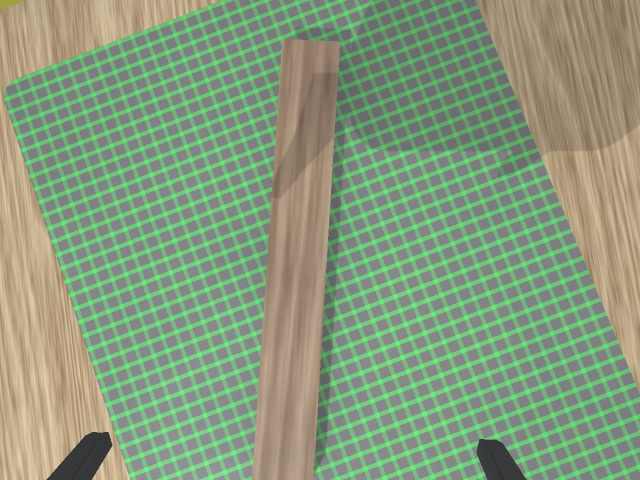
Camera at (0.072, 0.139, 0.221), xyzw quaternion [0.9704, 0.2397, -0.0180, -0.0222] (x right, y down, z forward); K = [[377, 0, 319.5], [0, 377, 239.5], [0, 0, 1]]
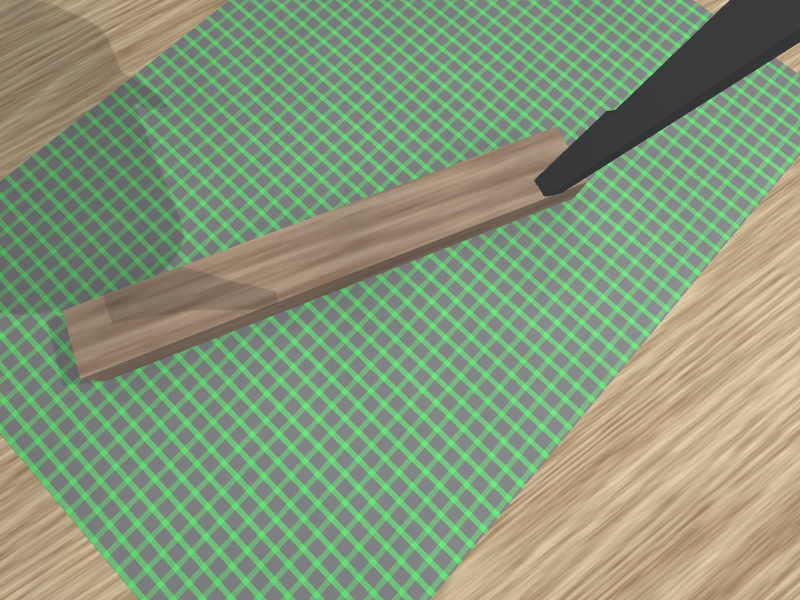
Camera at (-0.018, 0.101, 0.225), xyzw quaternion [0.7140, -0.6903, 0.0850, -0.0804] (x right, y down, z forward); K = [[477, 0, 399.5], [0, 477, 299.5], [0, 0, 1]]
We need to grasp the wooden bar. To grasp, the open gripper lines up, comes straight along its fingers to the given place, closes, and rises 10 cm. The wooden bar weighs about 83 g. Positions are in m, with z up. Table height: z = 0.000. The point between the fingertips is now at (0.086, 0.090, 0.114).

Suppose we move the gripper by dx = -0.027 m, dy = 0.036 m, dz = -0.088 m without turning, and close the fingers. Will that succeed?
No.

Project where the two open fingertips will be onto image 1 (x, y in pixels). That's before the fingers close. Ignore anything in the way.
(198, 271) and (394, 272)
